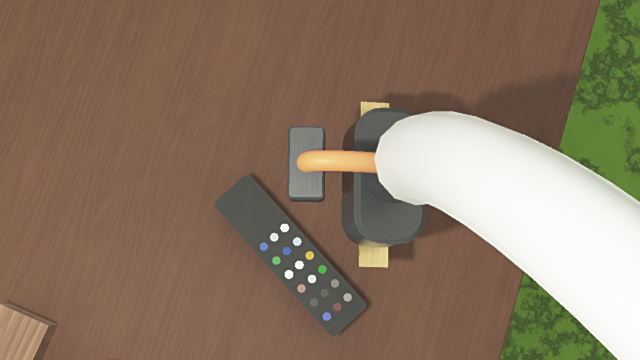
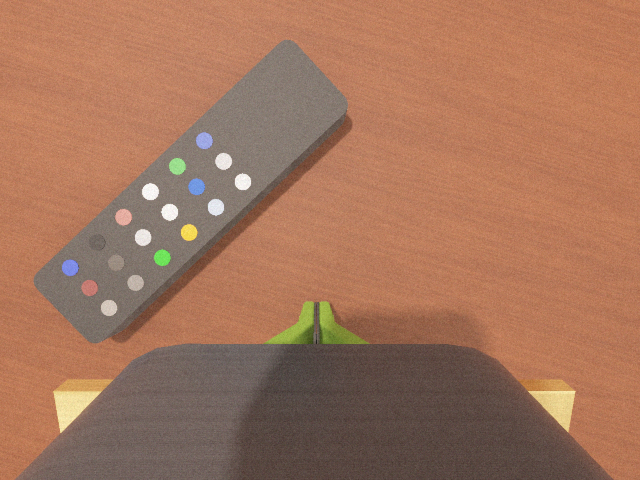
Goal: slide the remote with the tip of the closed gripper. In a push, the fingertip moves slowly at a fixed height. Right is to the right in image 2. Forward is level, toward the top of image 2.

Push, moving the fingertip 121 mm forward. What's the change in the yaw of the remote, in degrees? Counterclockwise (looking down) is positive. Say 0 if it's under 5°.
18
